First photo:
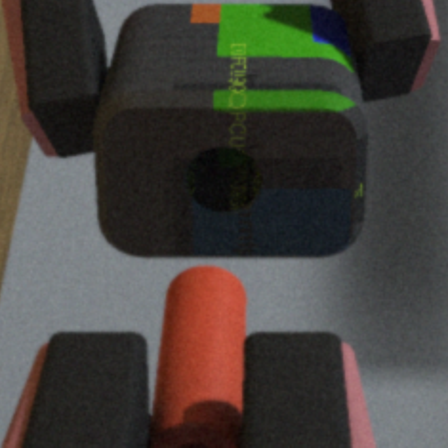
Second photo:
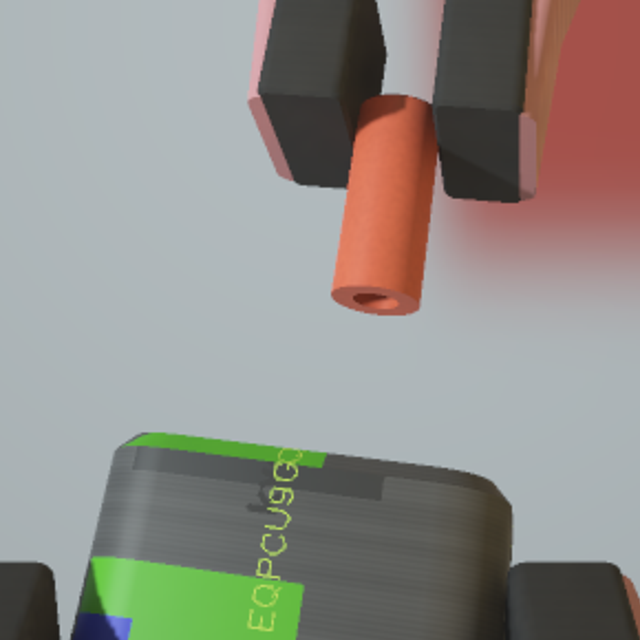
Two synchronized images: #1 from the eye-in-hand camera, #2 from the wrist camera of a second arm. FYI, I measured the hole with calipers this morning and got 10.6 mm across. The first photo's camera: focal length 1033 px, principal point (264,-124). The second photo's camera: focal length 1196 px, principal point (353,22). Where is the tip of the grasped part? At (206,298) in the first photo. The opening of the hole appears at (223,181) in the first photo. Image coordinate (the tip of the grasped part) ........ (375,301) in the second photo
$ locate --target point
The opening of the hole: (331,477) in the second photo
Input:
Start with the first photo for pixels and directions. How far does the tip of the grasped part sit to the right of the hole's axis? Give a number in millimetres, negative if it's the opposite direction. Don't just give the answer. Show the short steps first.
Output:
Tip at (206,298), hole at (223,181)
Gap along the axis ≈ 19.4 mm
Pushed straight in, it lands at (213,201)
Its miss has a component of 8.9 px to the left
Scale that way ≈ 7.12 px/mm
Offset = 8.9 / 7.12 = 1.2 mm
Answer: -1.2
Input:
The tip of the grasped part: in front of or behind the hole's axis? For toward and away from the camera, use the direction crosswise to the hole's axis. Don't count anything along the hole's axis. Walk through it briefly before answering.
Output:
The first photo: tip at (206,298), hole at (223,181)
The second photo: tip at (375,301), hole at (331,477)
Let g be the gap along the axis, d the offset away from the first photo's camera, and s the offset to the right in the first photo
s ≈ -1.2 mm
In the first photo it looks 13.9 mm out along the axis: 0.58 g + 0.82 d + 0.01 s = 13.9
In the second photo it looks 18.7 mm out along the axis: 0.99 g - 0.16 d - 0.04 s = 18.7
Solving: g = 19.4 mm, d = 3.3 mm
Answer: behind
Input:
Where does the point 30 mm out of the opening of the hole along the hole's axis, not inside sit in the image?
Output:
(214,341)
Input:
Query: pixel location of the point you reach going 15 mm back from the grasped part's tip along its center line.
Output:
(199,395)
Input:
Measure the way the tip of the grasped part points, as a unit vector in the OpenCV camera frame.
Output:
[0.00, -0.32, 0.95]
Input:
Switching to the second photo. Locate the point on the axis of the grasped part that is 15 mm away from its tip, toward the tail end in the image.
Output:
(392,176)
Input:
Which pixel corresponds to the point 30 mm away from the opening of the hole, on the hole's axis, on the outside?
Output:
(372,199)
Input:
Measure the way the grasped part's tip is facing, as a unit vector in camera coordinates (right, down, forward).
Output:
[-0.14, 0.85, -0.51]
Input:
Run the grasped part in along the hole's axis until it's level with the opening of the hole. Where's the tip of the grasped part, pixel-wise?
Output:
(350,485)
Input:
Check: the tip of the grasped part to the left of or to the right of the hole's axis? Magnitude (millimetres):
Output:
right, 1.9 mm
